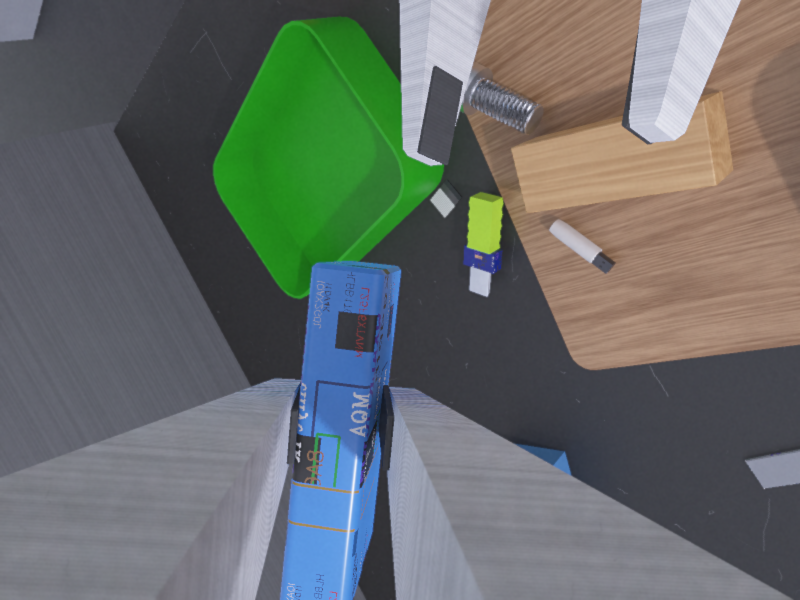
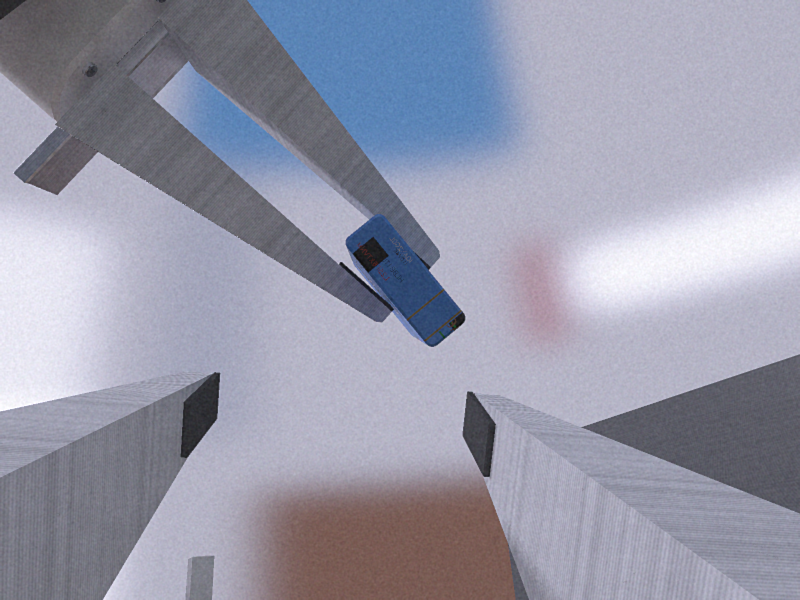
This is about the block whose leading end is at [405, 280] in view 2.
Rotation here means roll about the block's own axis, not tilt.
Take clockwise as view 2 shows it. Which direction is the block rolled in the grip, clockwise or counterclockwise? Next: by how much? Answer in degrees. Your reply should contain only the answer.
Clockwise, 9°
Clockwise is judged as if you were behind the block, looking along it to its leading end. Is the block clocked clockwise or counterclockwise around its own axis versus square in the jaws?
Counterclockwise
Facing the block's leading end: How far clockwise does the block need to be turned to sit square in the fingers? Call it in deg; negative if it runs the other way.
-9
